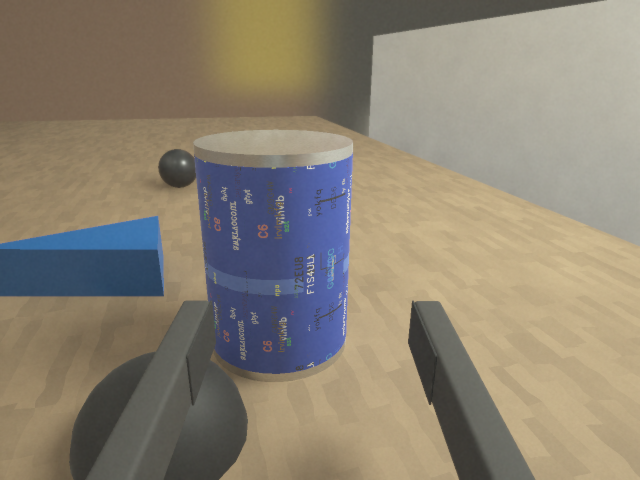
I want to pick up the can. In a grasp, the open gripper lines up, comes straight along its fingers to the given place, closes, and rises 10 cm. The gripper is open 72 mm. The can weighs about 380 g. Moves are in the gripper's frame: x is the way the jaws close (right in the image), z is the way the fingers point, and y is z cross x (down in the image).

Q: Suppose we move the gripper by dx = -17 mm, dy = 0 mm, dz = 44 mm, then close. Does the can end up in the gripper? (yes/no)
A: no

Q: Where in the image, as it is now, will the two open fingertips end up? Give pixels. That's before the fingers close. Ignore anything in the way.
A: (197, 270) and (353, 270)

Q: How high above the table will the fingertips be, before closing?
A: 55 mm

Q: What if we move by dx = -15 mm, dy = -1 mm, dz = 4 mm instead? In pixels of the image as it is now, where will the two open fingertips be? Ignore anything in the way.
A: (176, 315) and (368, 315)

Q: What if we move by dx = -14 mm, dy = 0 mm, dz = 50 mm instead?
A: (207, 265) and (360, 265)

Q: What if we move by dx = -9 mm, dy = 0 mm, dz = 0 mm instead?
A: (190, 322) and (386, 322)

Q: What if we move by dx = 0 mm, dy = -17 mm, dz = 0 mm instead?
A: (210, 281) and (413, 281)

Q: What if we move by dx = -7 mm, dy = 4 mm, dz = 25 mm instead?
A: (211, 298) and (381, 298)

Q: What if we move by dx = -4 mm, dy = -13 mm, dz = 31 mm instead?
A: (217, 256) and (388, 257)

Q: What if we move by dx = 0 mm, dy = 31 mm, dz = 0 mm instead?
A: (220, 390) and (403, 389)

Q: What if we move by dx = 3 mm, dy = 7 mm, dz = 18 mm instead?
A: (231, 313) and (406, 313)
